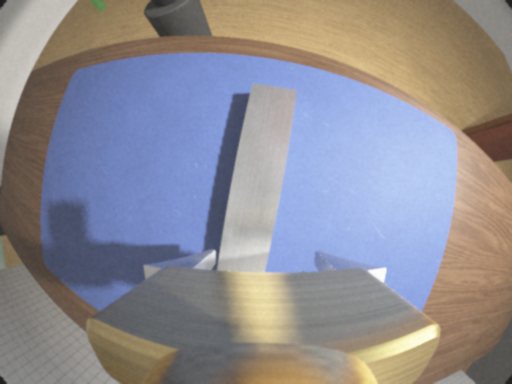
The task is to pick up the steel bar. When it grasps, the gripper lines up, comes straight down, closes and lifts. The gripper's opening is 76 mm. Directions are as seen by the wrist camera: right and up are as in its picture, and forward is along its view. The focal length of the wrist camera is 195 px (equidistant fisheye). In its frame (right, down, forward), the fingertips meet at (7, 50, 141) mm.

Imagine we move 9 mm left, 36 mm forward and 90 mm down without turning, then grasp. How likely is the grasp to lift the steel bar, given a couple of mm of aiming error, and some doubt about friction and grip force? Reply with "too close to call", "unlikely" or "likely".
unlikely

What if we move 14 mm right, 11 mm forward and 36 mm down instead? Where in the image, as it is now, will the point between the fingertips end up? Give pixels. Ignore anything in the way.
(280, 291)
